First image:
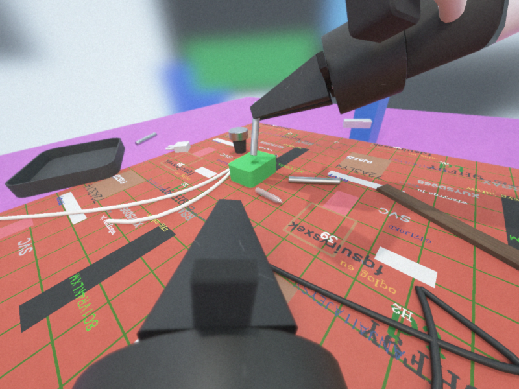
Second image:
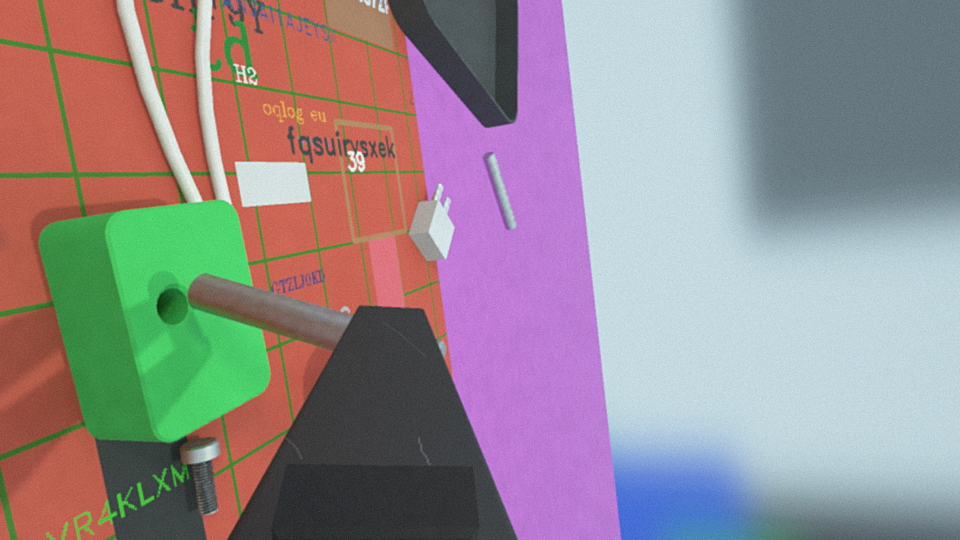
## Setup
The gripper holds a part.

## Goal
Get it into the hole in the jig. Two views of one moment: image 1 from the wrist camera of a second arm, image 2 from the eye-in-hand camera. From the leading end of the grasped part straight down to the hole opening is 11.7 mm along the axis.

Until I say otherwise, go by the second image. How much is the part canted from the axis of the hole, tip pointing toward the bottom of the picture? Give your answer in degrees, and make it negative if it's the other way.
-19
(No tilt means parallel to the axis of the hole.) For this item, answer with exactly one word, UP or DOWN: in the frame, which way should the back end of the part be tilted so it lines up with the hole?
UP
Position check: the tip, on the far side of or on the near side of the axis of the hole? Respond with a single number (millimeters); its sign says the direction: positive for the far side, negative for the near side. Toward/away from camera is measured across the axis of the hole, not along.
-3
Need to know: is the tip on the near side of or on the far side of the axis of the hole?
near side
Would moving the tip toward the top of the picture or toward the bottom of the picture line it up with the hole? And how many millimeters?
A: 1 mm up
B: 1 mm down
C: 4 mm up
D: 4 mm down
D
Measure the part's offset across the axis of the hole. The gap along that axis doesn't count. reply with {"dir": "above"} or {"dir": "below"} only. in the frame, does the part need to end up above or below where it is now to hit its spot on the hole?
{"dir": "below"}
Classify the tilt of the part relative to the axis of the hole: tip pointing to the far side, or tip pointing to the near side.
near side
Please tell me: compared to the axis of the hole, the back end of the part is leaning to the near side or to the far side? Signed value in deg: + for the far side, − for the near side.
10
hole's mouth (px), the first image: (254, 161)
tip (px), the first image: (253, 155)
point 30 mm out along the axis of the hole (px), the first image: (253, 141)
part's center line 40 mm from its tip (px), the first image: (255, 124)
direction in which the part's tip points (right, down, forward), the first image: [-0.08, 0.96, 0.27]
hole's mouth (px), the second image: (175, 306)
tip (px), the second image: (198, 290)
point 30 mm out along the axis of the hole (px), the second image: (262, 299)
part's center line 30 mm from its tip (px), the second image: (300, 320)
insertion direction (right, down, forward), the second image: [-0.92, 0.08, 0.38]
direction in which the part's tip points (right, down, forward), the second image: [-0.95, -0.24, 0.21]
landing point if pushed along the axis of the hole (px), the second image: (166, 293)
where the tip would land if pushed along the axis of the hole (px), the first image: (254, 163)
